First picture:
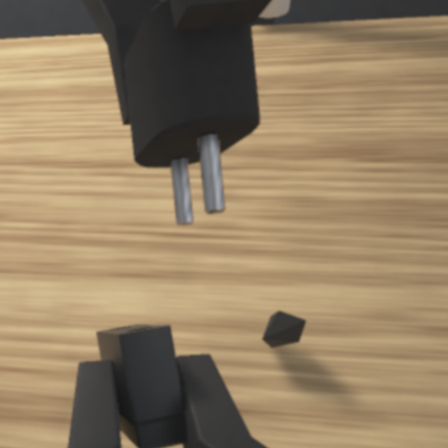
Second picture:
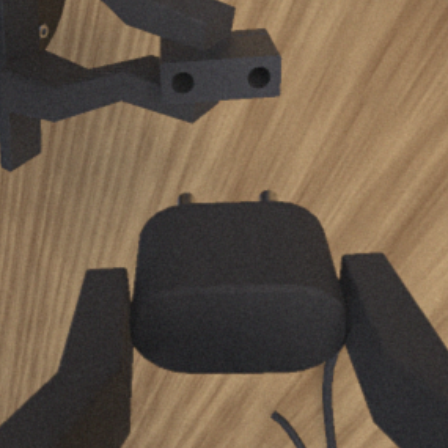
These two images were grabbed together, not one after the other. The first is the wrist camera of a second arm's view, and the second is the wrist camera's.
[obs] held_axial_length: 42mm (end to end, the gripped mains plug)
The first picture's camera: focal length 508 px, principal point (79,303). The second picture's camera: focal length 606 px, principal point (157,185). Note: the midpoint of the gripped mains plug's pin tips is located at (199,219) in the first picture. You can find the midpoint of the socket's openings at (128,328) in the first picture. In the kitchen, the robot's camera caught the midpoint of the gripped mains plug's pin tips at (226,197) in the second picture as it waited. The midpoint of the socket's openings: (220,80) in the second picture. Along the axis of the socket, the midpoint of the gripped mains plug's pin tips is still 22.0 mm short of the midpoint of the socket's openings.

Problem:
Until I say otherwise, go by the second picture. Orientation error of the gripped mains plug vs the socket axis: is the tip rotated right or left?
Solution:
right
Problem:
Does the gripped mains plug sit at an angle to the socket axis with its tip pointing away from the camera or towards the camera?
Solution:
towards
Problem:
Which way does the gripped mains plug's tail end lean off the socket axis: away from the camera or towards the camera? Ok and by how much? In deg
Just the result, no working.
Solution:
away, 3°
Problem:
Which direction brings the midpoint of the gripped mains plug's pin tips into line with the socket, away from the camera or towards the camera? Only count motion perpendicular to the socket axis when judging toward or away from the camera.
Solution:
towards
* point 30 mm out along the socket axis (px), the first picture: (106,199)
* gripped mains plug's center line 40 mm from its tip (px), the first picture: (181,45)
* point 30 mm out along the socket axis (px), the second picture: (234,132)
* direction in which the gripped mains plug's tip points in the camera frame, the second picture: [0.05, -0.56, 0.83]
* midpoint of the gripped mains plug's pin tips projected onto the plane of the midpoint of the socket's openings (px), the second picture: (218,154)
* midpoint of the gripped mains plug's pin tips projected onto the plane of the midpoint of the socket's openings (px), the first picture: (215,313)
